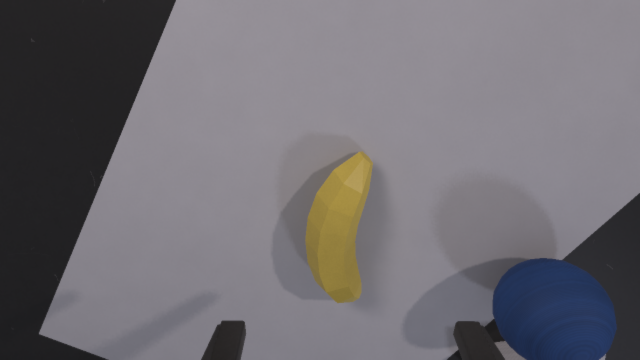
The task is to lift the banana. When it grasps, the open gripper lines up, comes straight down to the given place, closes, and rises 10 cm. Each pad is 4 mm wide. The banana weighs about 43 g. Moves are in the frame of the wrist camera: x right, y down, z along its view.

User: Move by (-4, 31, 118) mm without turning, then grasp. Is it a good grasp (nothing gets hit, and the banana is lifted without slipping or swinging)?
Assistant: No

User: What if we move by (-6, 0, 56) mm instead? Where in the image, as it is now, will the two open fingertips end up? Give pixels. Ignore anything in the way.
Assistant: (256, 284) and (403, 284)

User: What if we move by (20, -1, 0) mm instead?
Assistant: (302, 324) and (510, 325)
